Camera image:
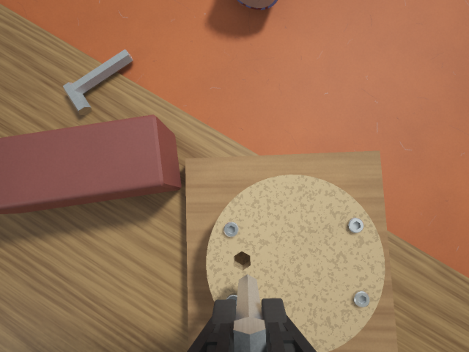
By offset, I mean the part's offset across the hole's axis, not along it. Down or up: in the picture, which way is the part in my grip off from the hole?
down
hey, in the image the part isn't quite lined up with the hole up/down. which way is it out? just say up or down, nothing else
down
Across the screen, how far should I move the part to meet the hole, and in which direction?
2.3 mm to the left
